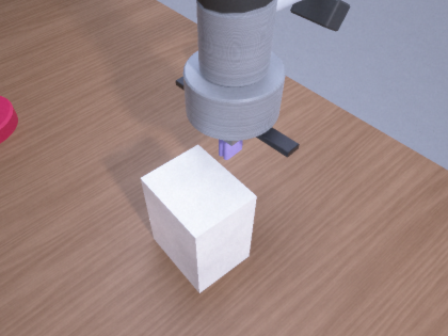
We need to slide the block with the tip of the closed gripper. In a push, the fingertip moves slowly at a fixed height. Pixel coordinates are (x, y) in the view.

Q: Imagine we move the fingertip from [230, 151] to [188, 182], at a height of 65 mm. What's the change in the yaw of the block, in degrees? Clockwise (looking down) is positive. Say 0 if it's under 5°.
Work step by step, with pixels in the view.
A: In the view, it goes mostly left.
The center of mass is at [198, 220]. Projected to the push's height, it's at [198, 207].
The push's line passes above the center of mass.
Pushing left, above the center of mass, turns it counterclockwise.
Answer: -27
